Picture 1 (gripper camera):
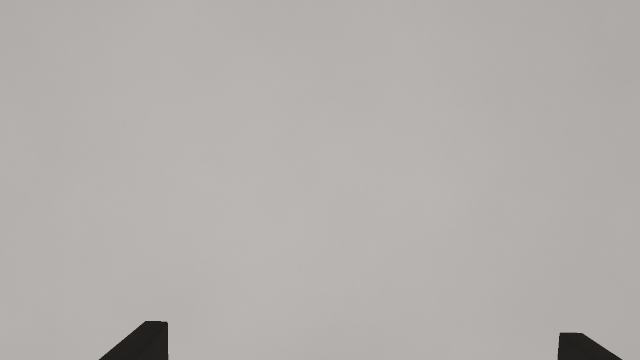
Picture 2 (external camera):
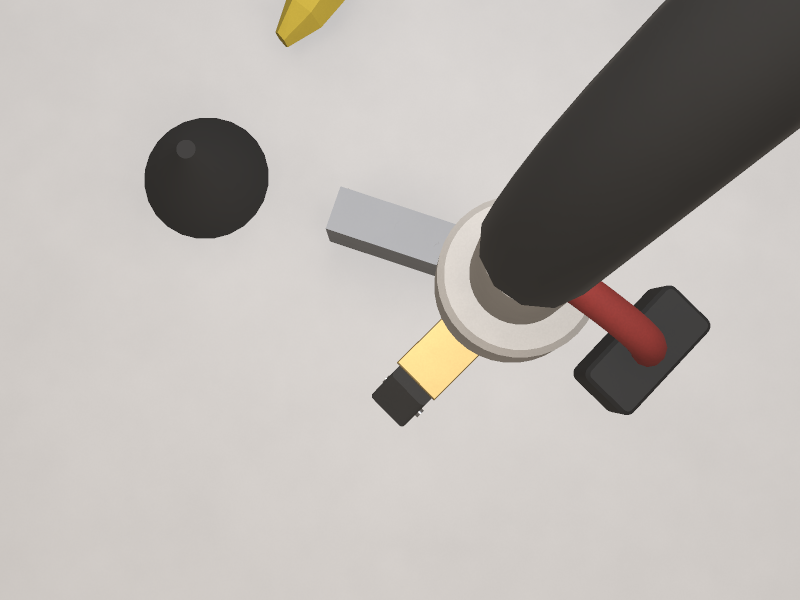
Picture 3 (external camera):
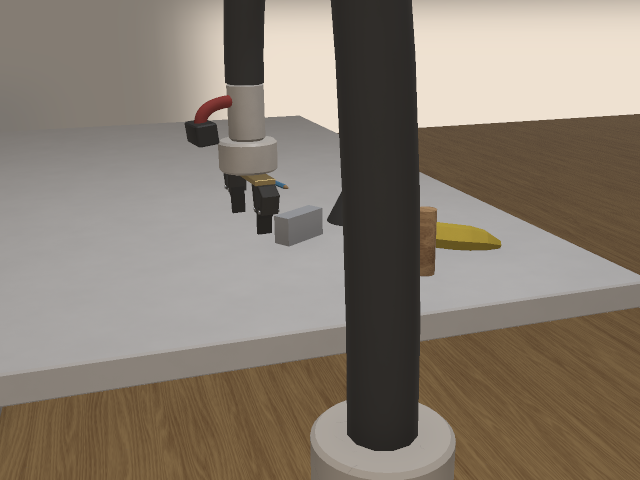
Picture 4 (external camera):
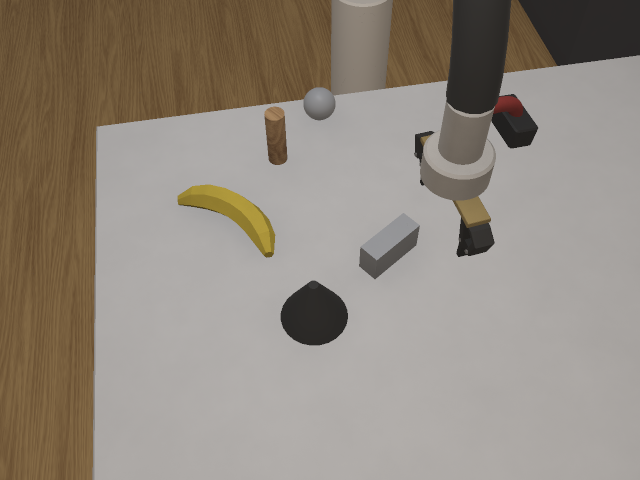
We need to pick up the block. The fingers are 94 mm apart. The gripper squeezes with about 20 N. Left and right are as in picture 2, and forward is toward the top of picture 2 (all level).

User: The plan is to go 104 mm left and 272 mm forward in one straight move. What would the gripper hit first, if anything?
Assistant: The block
